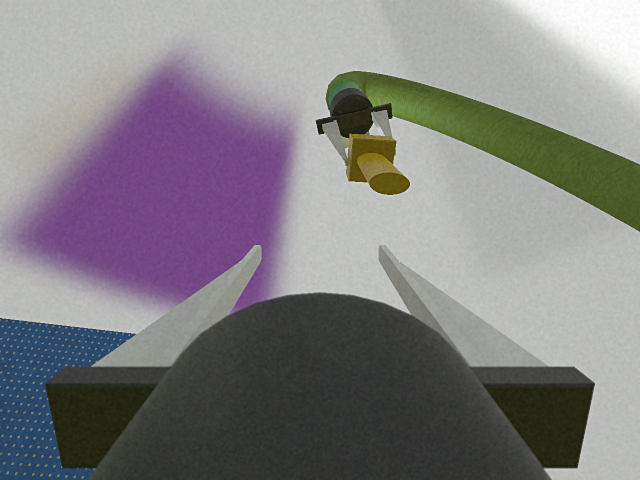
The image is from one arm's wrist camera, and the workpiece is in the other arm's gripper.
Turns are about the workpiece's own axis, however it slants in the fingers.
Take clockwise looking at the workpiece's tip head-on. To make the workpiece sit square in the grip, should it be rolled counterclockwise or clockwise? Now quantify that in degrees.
Counterclockwise, 16 degrees
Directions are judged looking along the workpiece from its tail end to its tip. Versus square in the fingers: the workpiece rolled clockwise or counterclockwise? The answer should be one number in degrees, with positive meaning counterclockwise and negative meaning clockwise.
16
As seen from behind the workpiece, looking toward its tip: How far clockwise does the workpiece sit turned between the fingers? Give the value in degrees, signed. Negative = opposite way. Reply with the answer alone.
-16
